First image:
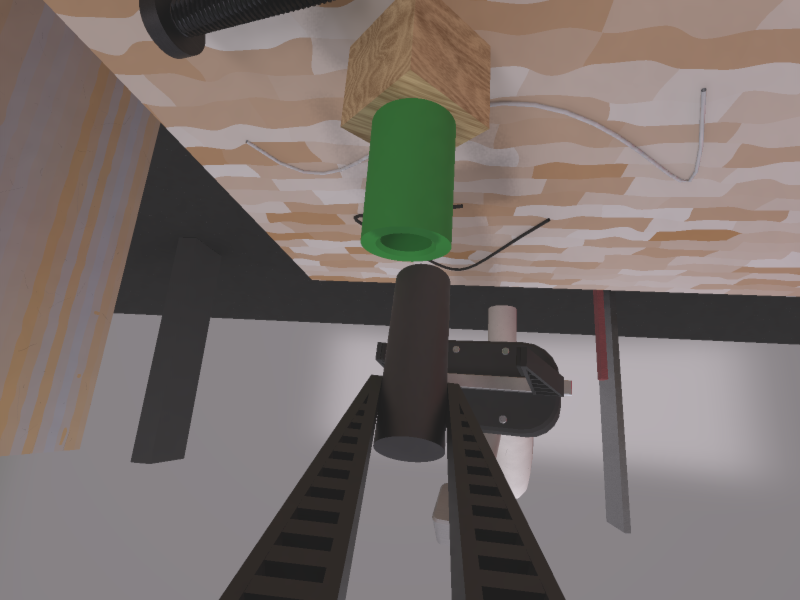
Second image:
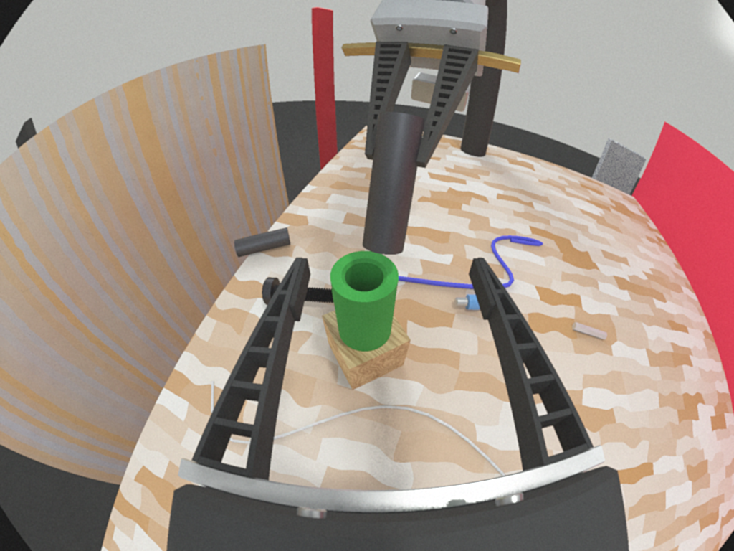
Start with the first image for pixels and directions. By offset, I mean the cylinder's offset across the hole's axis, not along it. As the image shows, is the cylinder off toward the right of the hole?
Yes
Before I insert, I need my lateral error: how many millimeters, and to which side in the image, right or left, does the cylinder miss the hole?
8.6 mm, right
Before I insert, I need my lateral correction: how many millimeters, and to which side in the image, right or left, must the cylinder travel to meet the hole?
8.6 mm, left
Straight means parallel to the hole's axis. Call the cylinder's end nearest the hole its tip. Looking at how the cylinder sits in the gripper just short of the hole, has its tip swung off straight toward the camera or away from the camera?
Its tip has swung 23° away from the camera.
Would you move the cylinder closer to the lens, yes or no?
No
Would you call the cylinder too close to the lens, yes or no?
Yes
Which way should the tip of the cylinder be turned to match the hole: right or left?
Left
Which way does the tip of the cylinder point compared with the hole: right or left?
Right
